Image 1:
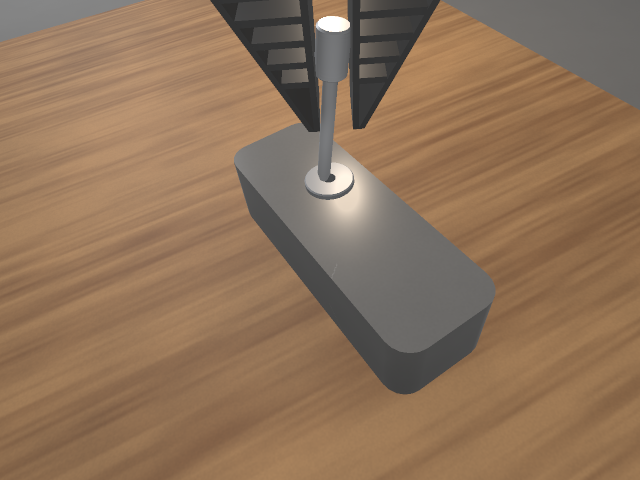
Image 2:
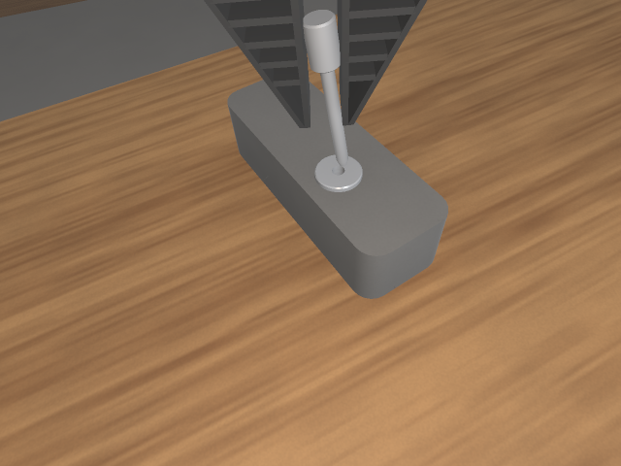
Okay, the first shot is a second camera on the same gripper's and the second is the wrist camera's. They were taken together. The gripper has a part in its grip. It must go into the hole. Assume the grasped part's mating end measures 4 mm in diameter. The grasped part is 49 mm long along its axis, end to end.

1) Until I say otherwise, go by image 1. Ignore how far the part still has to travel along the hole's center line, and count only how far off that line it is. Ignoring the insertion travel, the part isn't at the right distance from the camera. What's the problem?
It's too close to the camera.
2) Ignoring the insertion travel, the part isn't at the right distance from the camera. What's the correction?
Move it farther from the camera.
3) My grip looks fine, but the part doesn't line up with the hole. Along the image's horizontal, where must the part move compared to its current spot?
To the right of it.
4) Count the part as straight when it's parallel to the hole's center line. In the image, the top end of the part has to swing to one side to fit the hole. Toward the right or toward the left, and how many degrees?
Toward the left, 8°
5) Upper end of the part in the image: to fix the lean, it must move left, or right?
left
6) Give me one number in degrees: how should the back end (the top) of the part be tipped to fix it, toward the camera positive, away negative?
-2°
